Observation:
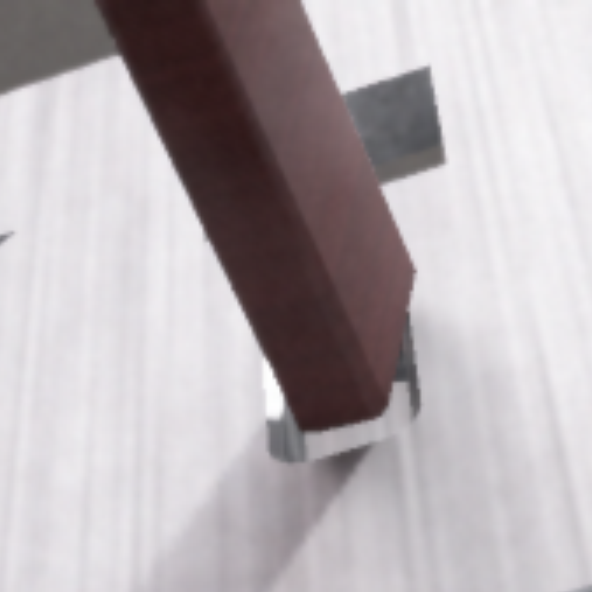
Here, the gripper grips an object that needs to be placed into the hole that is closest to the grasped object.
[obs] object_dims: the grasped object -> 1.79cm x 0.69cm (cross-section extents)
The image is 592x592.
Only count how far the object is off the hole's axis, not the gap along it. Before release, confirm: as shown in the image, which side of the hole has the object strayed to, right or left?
Right
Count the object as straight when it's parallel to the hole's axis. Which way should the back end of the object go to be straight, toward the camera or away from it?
Away from the camera, by 5°.
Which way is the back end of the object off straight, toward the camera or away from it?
Toward the camera, by 5°.
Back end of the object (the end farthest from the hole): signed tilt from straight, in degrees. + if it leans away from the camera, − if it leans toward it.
-5°
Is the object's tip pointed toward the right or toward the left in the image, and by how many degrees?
Toward the right, 5°
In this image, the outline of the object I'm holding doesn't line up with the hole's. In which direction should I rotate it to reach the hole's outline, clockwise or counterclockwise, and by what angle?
Counterclockwise, 13°.
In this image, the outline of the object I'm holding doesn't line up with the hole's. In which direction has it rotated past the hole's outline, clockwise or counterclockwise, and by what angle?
Clockwise, 13°.
